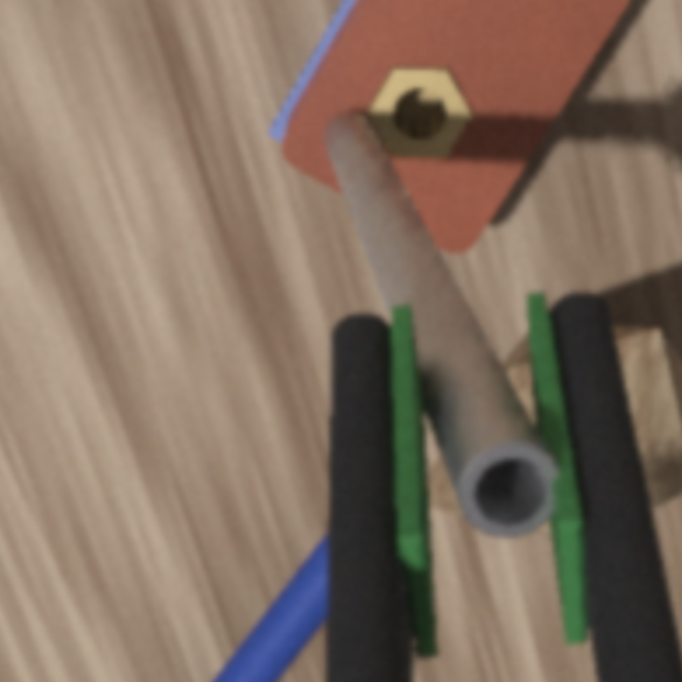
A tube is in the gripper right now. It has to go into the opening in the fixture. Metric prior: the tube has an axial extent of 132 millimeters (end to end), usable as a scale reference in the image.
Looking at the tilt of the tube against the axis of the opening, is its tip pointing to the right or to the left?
left
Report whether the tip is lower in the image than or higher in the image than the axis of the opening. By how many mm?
lower, 2.9 mm
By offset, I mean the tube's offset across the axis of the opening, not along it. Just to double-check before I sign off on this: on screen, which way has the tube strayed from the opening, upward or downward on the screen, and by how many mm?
Downward, 2.9 mm
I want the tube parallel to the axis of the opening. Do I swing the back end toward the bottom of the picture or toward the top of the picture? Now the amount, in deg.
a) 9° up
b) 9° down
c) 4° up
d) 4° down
d
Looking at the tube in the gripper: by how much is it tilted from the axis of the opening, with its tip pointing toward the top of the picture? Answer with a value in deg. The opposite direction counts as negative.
-4
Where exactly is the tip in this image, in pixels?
(349,136)
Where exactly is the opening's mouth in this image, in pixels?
(419,114)
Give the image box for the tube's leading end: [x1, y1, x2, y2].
[324, 112, 374, 161]
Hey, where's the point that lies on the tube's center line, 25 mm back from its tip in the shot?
(365,172)
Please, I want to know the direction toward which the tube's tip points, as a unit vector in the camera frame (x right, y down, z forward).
[-0.16, -0.29, 0.94]
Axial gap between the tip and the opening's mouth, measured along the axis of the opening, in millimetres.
Hard to tell from nearly end-on: about 0 to 18 mm. A look from the side would settle it.
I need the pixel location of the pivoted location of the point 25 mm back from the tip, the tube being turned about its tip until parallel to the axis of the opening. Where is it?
(344,185)
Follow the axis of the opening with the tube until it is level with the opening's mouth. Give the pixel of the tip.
(349,133)
